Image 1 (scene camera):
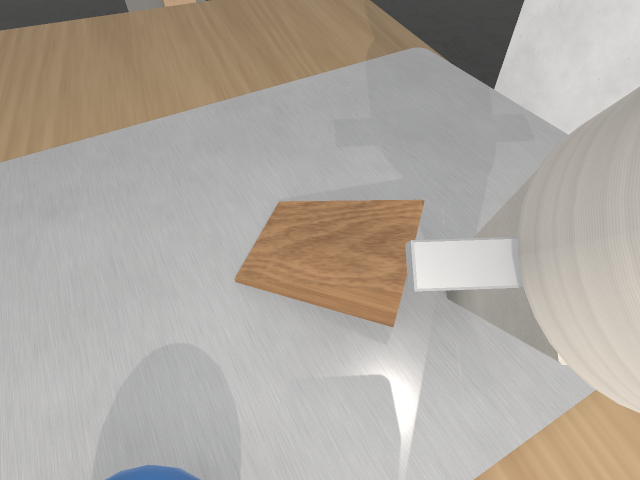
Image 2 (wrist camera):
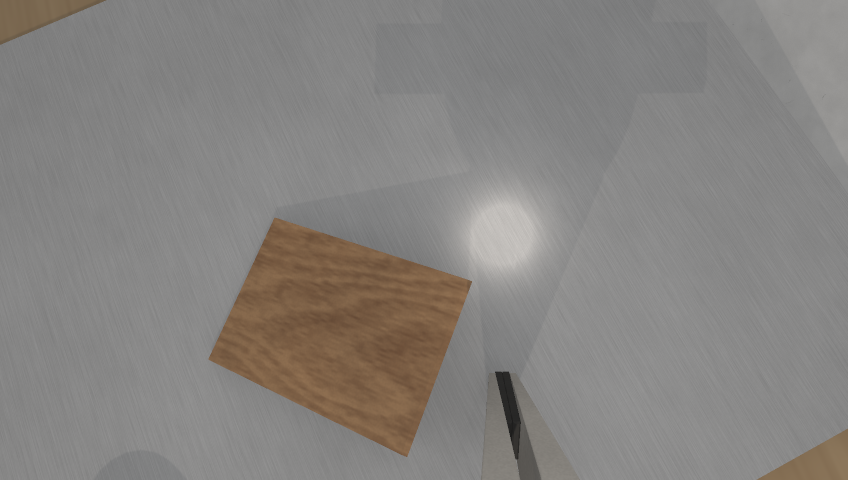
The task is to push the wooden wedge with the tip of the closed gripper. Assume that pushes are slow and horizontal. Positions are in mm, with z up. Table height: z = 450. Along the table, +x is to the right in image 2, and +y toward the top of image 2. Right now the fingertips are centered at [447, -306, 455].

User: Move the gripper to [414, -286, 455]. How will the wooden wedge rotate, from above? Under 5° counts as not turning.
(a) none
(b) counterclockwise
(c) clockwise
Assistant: b

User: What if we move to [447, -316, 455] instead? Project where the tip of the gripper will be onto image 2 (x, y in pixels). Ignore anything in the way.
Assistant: [501, 417]
